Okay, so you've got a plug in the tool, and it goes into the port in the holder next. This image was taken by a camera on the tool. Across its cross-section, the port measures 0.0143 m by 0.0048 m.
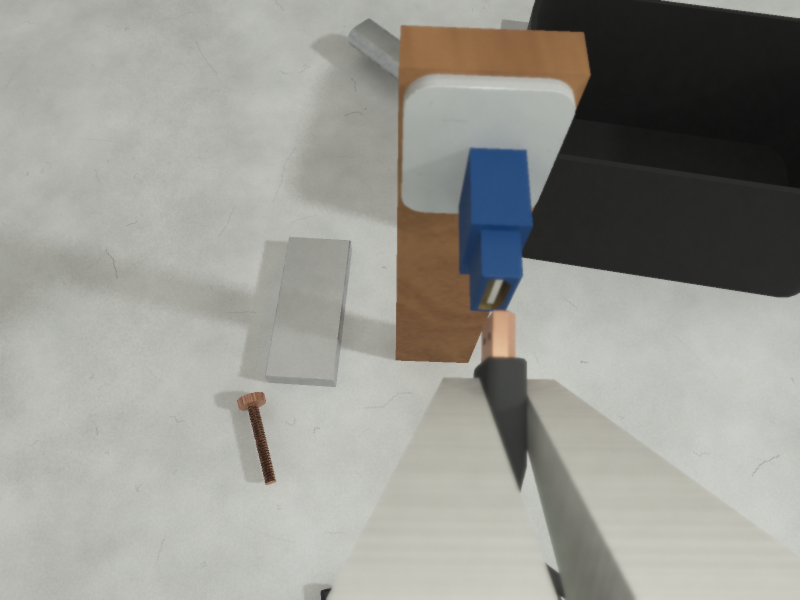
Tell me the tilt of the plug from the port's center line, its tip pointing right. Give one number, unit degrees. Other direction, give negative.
3
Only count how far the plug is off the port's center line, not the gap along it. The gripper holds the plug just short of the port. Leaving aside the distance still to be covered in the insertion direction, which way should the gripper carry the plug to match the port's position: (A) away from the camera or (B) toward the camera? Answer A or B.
A
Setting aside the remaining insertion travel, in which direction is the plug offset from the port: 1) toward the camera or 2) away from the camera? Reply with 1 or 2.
1
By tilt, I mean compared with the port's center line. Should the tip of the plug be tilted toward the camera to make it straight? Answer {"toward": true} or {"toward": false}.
{"toward": false}
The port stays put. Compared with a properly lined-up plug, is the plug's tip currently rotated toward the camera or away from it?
The tip is rotated 10° toward the camera.
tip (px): [498, 318]
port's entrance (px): [494, 295]
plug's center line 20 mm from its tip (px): [497, 422]
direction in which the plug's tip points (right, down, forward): [0.06, -0.97, 0.25]
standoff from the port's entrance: 5.3 mm
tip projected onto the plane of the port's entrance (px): [497, 293]
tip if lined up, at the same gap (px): [495, 319]
